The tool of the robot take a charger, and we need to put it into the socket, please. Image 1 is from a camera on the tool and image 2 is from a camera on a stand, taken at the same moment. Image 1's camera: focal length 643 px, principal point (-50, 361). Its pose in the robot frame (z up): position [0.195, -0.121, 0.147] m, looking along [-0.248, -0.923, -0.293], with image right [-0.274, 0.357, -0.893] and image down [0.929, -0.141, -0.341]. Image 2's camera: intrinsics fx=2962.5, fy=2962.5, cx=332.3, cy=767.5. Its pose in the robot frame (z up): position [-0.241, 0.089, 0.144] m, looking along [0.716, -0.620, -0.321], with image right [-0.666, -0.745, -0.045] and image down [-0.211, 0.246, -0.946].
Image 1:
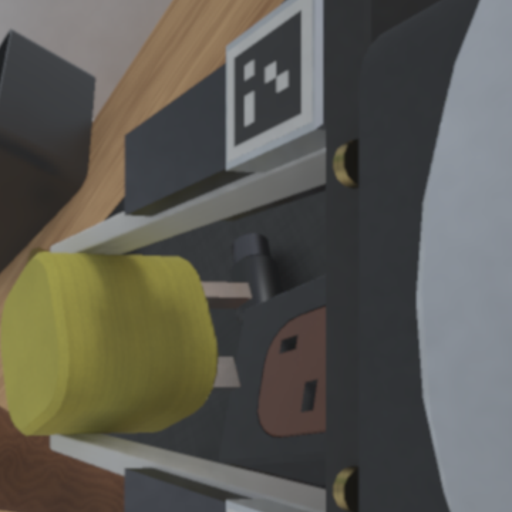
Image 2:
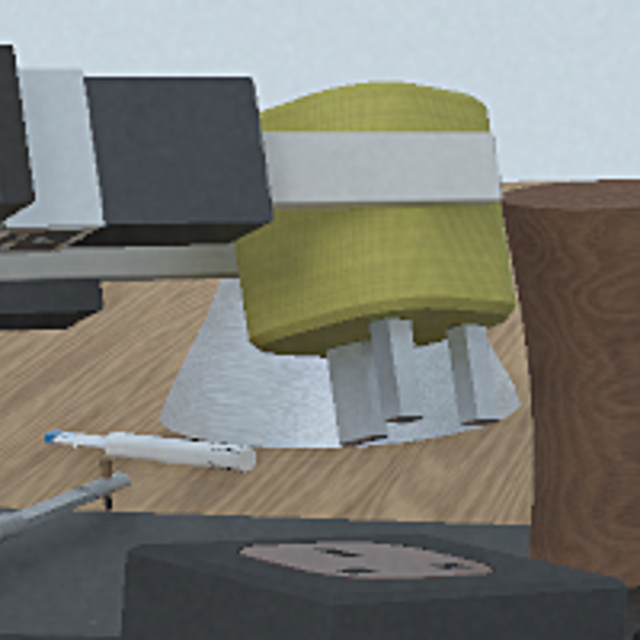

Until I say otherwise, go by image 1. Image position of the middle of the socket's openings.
(313, 368)
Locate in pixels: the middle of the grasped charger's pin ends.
(226, 347)
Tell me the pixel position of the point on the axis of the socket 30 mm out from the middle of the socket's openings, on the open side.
(210, 332)
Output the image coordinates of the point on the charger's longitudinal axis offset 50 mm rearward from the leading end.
(47, 346)
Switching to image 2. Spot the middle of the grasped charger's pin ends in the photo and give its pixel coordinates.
(398, 433)
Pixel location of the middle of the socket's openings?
(366, 559)
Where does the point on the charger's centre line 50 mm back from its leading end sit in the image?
(357, 148)
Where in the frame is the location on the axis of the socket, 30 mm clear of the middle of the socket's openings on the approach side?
(381, 385)
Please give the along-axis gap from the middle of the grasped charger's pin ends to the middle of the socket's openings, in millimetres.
21.7 mm
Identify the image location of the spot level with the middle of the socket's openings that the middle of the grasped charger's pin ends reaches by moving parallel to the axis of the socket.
(387, 558)
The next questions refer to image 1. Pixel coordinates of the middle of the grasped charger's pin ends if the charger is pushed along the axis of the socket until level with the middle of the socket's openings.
(298, 373)
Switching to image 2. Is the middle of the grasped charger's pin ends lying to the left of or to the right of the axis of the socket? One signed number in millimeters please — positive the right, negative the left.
3.6
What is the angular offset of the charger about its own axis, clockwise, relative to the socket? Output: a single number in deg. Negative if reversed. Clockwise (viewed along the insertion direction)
-10.0
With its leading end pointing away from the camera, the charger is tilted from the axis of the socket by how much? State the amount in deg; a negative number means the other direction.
-13.4
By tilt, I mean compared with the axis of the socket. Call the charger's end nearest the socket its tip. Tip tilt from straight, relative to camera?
13.4° toward the camera.
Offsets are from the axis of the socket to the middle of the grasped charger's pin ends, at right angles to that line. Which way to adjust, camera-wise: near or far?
Near.
